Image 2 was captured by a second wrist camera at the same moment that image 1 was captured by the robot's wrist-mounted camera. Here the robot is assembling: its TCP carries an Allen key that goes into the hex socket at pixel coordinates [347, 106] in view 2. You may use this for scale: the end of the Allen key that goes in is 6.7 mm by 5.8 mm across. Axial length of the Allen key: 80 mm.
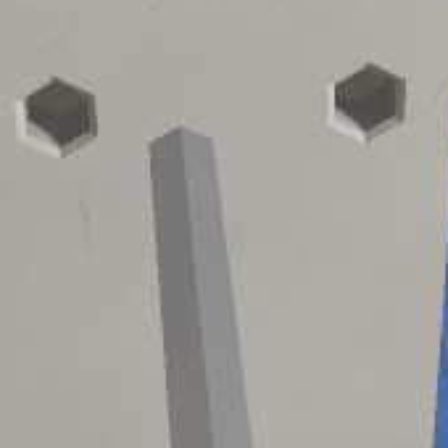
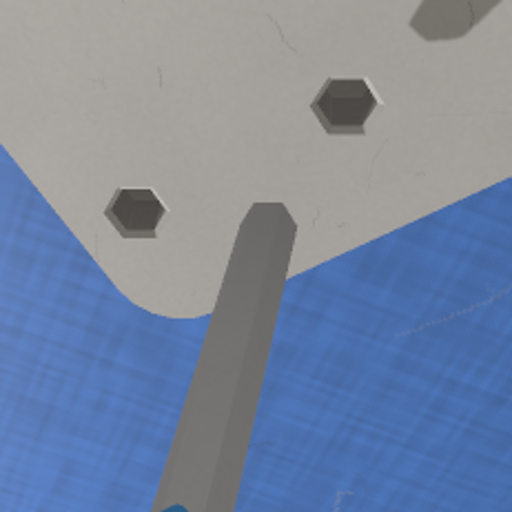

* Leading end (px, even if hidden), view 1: (181, 153)
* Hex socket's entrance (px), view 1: (56, 118)
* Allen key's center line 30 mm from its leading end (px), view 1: (204, 378)
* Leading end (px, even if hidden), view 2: (269, 223)
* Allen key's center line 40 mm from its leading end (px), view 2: (216, 421)
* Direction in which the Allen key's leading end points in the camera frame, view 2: [0.19, -0.47, 0.86]
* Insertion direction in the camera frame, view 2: [0.11, -0.58, 0.81]
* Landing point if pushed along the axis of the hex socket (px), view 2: (274, 163)
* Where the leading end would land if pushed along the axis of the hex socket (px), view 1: (173, 90)

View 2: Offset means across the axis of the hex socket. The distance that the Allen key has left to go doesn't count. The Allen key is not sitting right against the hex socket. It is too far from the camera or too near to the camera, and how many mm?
Too far from the camera, by 8.4 mm.

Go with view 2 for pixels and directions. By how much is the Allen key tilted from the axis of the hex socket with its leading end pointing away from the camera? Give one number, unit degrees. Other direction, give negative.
7

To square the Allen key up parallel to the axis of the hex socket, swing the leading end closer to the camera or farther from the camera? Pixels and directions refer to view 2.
Closer

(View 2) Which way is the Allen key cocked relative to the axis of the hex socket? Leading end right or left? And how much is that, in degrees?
Right, 4°

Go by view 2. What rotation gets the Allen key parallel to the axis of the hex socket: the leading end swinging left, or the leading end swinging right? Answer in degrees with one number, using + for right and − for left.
-4

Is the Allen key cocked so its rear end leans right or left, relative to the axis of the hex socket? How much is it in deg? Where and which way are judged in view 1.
0°
